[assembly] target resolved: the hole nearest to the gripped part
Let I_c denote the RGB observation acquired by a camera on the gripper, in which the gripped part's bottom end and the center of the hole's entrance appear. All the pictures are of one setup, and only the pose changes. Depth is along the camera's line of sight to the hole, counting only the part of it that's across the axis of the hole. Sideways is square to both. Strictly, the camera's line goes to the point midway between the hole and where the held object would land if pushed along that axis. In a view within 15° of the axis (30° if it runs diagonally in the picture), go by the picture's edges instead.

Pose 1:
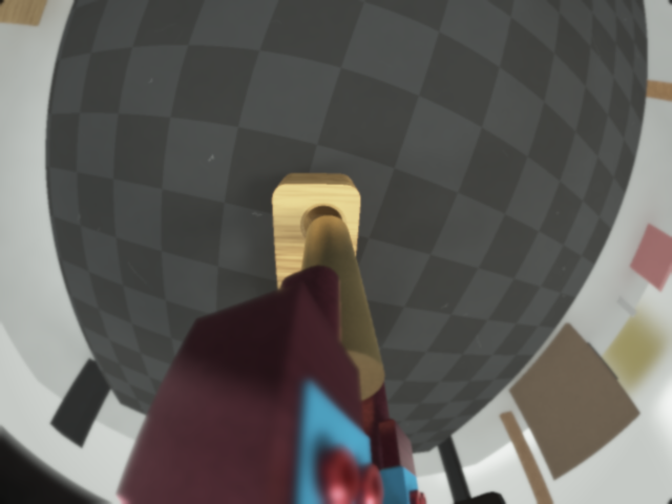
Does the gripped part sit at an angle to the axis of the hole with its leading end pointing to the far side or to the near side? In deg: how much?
1.3 deg to the far side
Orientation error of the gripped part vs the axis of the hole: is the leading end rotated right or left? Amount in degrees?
0.5 deg right
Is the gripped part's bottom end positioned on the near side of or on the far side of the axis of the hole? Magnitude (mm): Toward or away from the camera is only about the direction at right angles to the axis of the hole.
1 mm to the near side

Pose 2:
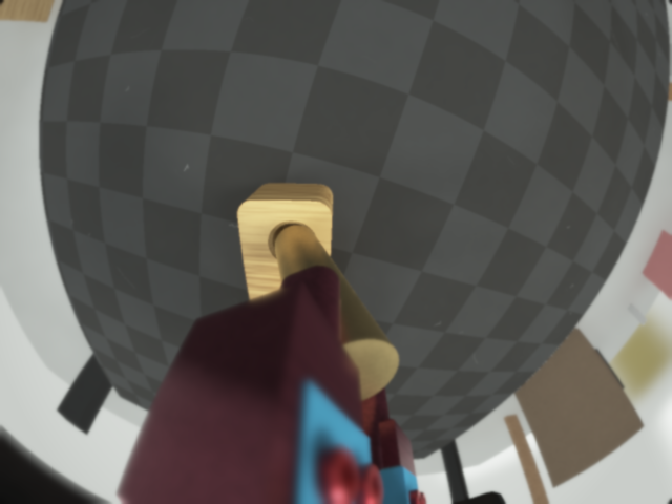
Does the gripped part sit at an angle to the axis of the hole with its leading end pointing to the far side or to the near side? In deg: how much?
11.7 deg to the far side
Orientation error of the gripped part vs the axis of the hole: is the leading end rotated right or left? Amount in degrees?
13.1 deg left
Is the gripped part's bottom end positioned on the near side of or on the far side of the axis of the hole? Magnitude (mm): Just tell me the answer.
2 mm to the near side

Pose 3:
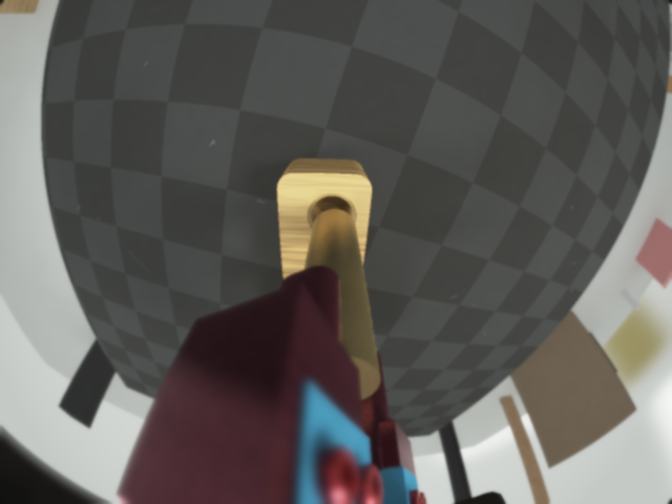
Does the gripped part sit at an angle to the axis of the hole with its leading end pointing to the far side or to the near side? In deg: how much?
3.9 deg to the far side
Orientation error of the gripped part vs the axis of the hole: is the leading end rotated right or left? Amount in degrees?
1.6 deg right
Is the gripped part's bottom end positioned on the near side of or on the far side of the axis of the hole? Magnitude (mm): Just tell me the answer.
2 mm to the far side

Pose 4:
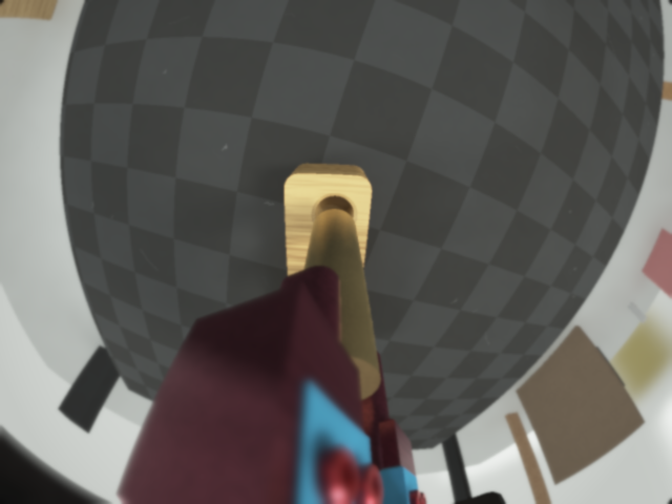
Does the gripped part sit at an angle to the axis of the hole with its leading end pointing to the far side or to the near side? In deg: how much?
0.0 deg
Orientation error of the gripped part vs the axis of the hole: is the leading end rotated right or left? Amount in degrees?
0.0 deg
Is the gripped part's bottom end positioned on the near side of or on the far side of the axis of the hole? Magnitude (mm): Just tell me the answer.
0 mm

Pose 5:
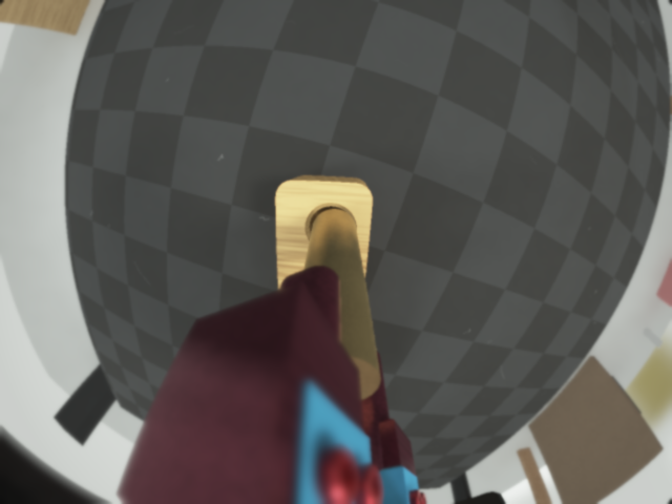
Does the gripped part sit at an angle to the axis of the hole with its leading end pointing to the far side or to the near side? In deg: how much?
6.6 deg to the near side
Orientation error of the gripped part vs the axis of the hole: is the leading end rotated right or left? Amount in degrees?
4.8 deg left
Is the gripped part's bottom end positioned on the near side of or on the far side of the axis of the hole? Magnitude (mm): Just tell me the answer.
1 mm to the near side

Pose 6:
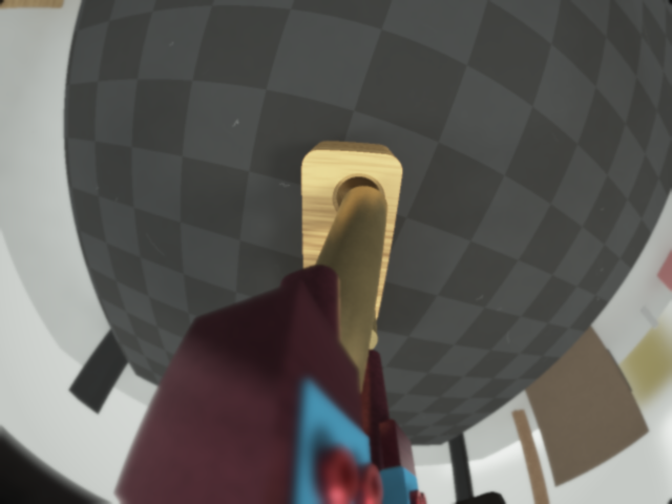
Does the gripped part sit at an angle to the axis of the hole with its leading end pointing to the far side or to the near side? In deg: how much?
6.4 deg to the near side
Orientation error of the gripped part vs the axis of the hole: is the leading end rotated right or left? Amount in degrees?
9.5 deg right
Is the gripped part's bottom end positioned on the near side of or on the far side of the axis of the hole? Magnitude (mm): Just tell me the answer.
1 mm to the far side

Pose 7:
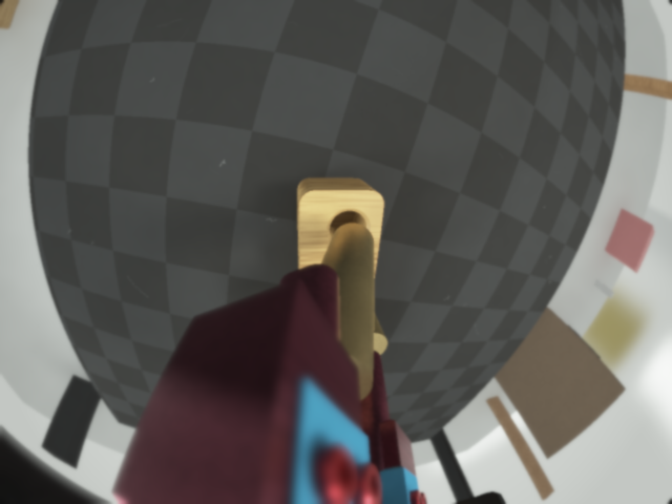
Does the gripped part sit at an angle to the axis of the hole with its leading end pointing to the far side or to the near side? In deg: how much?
12.2 deg to the far side
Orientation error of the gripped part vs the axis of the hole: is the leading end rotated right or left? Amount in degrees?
13.2 deg right
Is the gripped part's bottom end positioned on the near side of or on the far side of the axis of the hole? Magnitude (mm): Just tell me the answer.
2 mm to the near side
